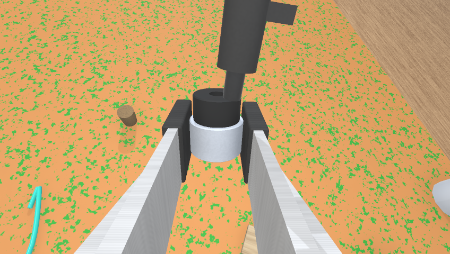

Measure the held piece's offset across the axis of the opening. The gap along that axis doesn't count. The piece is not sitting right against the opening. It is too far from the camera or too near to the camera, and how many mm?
Too near to the camera, by 15 mm.
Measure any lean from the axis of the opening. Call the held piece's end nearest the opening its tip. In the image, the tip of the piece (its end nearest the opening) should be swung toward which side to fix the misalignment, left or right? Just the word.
right
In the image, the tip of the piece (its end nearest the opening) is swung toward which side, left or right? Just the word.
left
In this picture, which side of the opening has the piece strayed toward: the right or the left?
It has strayed toward the right.
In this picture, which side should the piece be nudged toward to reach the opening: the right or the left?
It should be nudged toward the left.
